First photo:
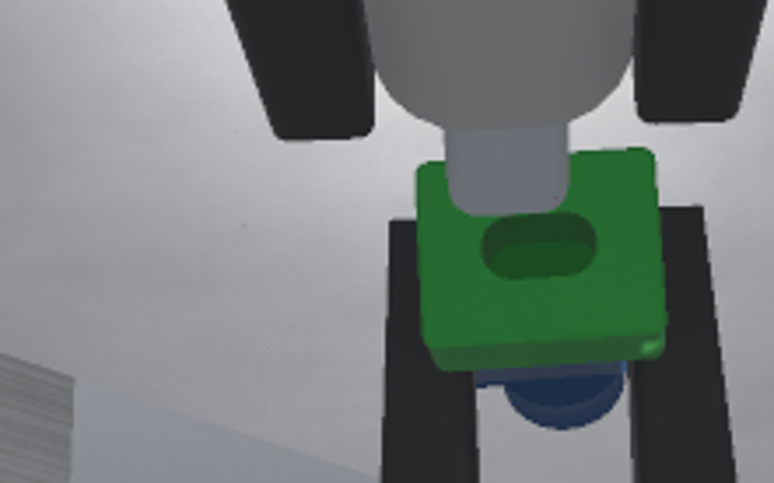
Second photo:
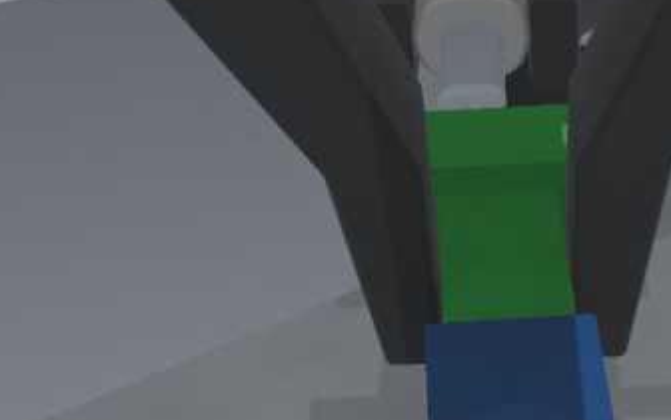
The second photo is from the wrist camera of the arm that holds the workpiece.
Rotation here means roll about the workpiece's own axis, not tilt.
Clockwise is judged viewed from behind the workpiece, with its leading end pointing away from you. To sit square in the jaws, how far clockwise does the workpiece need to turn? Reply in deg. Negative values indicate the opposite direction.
-1
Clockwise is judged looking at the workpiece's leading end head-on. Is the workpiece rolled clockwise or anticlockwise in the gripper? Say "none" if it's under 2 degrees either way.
none
